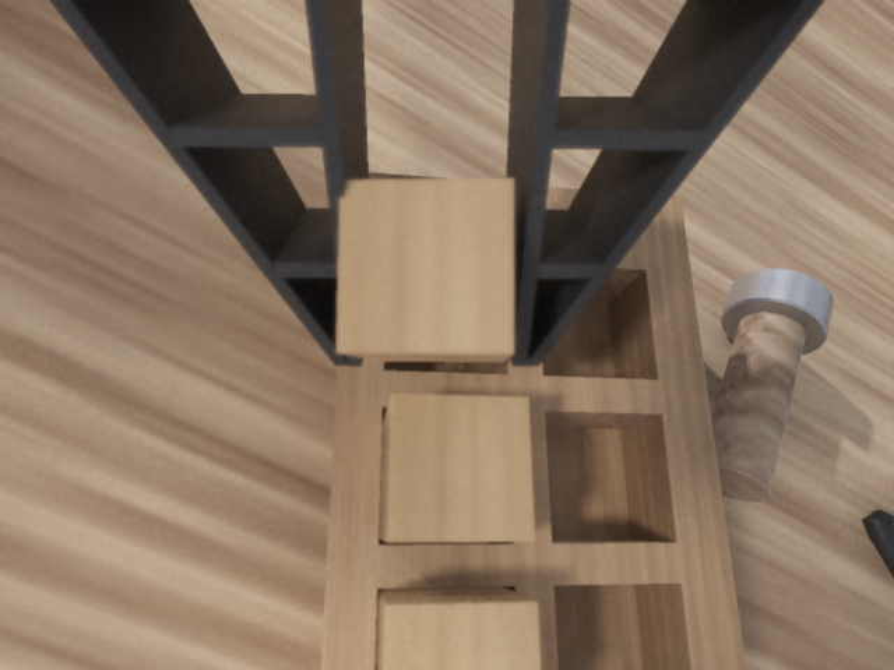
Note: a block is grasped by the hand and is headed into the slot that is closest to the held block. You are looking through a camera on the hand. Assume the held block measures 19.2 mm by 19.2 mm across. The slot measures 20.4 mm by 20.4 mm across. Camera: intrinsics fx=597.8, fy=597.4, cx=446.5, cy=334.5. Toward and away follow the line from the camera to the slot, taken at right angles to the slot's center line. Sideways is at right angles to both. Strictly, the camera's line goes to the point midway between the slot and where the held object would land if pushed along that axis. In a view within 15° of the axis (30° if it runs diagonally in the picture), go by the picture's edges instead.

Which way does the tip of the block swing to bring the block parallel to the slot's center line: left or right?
left
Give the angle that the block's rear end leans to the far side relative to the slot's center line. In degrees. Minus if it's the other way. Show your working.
Tip at (442, 301)
30 mm back along its center line: (425, 265)
If it were straight, that would be at (480, 205)
The difference has a component of 69.8 px to the near side
At about 8.08 px/mm, that's 69.8 / 8.08 = 8.6 mm
Its rear end leans asin(8.6 / 30) = 17° that way, so its tip points to the far side
Final answer: -17
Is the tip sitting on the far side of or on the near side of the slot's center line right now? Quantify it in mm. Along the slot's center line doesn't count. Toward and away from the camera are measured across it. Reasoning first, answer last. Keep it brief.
Tip at (442, 301), slot at (446, 313)
Gap along the axis ≈ 5.4 mm
Pushed straight in, it lands at (438, 313)
Its miss has a component of 3.0 px to the near side
Scale that way ≈ 5.56 px/mm
Offset = 3.0 / 5.56 = 0.5 mm
Final answer: near side, 0.5 mm
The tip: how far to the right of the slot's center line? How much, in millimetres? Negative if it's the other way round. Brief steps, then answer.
Tip at (442, 301), slot at (446, 313)
Gap along the axis ≈ 5.4 mm
Pushed straight in, it lands at (438, 313)
Its miss has a component of 8.1 px left
Scale that way ≈ 5.98 px/mm
Offset = 8.1 / 5.98 = 1.4 mm
Final answer: -1.4
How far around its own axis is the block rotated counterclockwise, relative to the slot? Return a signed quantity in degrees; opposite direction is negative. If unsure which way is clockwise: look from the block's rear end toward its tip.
0
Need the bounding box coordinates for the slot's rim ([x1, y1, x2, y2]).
[383, 254, 508, 374]
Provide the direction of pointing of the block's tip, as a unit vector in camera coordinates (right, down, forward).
[0.05, 0.07, 1.00]
